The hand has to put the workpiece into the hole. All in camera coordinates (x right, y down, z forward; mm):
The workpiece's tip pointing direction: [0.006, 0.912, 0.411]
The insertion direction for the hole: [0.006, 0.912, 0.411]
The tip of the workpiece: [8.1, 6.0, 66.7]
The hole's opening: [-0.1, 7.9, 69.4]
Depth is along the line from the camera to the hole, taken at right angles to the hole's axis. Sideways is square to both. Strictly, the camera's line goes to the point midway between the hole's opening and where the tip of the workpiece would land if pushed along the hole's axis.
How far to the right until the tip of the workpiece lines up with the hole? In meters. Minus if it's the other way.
-0.0083
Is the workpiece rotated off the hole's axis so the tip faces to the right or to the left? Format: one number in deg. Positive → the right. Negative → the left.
0
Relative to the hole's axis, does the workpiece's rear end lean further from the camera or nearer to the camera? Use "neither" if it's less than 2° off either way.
neither
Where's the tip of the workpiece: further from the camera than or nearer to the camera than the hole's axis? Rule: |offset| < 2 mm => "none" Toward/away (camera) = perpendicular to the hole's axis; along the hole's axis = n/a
none
